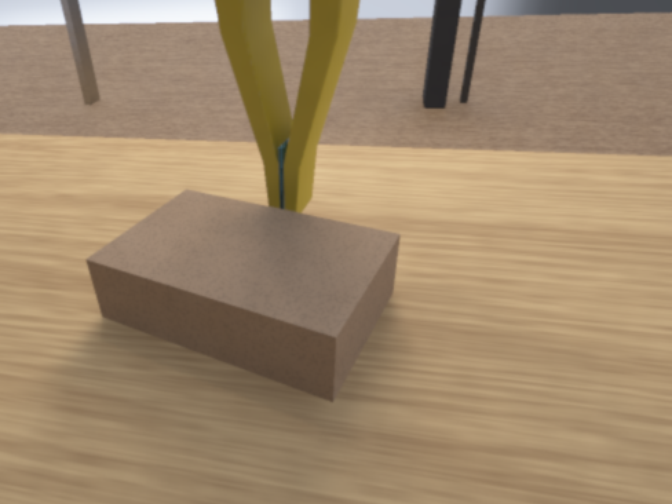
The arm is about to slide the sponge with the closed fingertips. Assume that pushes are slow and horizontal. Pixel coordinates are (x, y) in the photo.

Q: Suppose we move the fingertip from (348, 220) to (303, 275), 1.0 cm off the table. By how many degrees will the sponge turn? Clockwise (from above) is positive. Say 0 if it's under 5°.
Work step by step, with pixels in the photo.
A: In the photo, it goes mostly down.
The center of mass is at (246, 276). Projected to the push's height, it's at (247, 283).
The push's line passes right of the center of mass.
Pushing down, right of the center of mass, turns it clockwise.
Answer: 17
